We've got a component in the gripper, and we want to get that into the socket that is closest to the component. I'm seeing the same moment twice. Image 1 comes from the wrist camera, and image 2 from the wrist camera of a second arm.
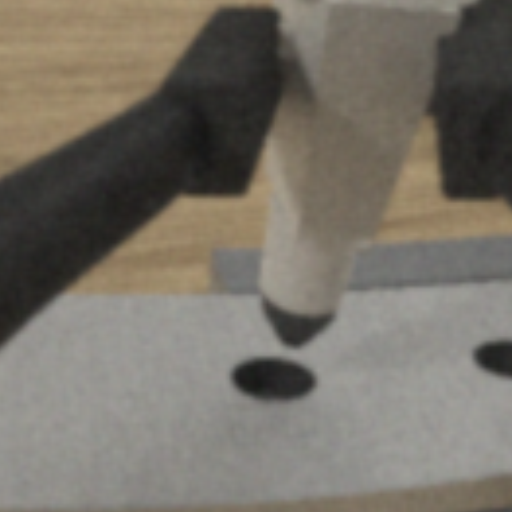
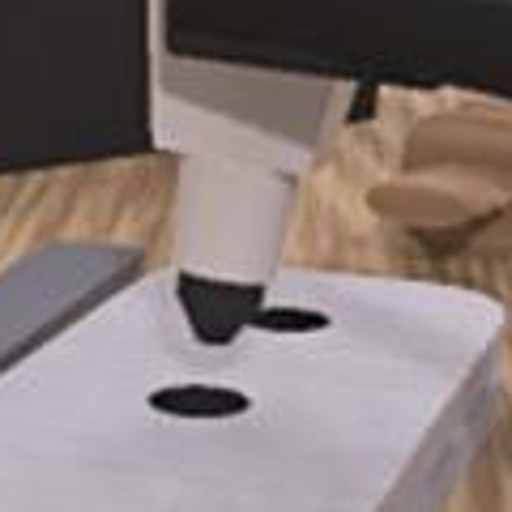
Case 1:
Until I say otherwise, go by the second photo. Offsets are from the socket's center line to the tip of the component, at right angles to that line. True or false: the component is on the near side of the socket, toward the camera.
False
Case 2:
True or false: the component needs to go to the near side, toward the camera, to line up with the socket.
True
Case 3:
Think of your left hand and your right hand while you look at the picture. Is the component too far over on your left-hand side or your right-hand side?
It's too far over on the right-hand side.
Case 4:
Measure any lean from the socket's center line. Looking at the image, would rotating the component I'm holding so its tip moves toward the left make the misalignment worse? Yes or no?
Yes
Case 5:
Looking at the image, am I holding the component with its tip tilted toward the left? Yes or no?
Yes
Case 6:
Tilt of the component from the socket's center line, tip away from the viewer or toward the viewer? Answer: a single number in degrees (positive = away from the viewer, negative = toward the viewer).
-1.1
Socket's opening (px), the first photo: (273, 378)
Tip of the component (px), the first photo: (292, 339)
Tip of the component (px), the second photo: (212, 341)
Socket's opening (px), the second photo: (199, 401)
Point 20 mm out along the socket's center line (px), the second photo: (204, 242)
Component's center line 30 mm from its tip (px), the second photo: (251, 96)
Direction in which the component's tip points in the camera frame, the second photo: [-0.11, 0.93, 0.35]
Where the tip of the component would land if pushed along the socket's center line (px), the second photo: (210, 396)
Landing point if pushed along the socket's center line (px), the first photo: (289, 380)
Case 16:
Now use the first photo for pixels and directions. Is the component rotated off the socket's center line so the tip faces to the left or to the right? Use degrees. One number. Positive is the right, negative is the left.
-4.5
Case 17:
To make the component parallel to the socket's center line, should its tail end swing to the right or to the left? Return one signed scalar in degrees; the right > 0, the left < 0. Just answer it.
-4.5
